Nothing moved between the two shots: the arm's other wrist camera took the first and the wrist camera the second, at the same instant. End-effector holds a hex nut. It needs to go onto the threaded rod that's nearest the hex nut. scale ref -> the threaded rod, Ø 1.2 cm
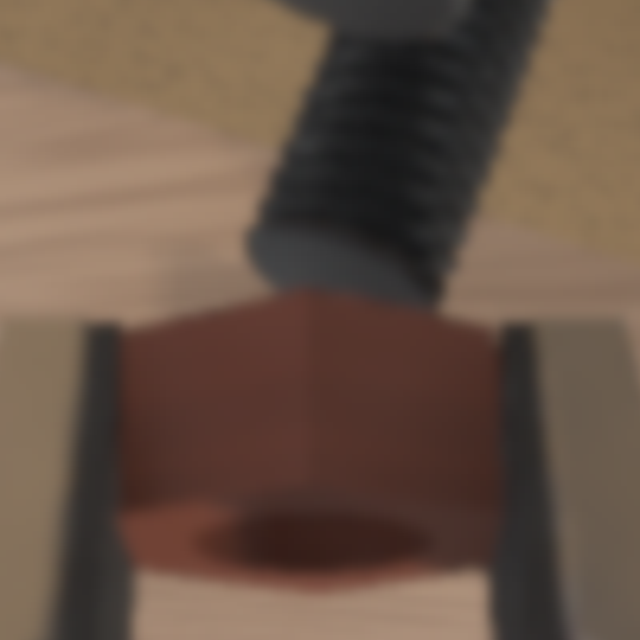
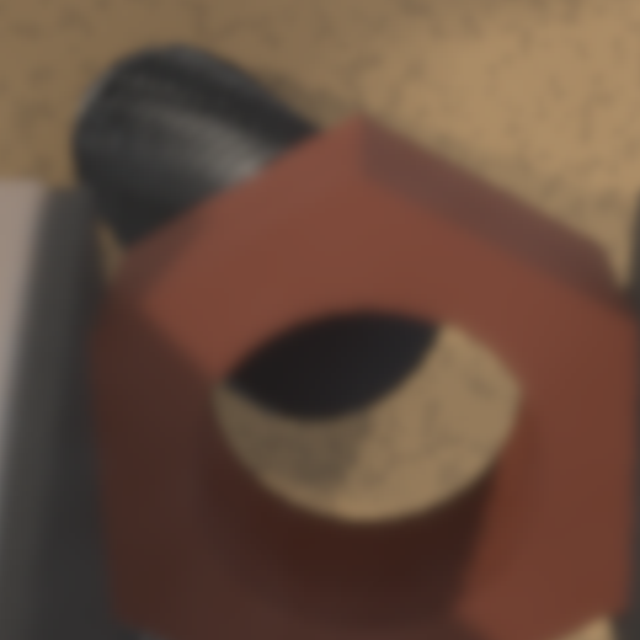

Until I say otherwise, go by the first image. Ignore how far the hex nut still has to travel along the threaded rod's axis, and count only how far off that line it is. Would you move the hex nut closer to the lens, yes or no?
No
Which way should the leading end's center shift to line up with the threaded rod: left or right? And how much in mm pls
0.2 mm left
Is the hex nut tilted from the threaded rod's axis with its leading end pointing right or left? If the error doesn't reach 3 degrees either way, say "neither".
Left
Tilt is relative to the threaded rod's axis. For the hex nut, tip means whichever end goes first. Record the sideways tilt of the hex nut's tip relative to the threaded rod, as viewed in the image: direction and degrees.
Left, 20°
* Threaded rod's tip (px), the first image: (338, 284)
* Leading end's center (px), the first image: (311, 361)
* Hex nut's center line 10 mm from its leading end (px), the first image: (311, 541)
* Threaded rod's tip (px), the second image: (332, 303)
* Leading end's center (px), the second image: (366, 375)
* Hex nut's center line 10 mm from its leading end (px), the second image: (366, 474)
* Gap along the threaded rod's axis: 5.3 mm
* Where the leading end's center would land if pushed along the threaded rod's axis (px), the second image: (324, 332)
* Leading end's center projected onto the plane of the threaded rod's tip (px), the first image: (344, 276)
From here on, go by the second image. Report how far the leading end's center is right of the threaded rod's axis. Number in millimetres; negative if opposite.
-0.4
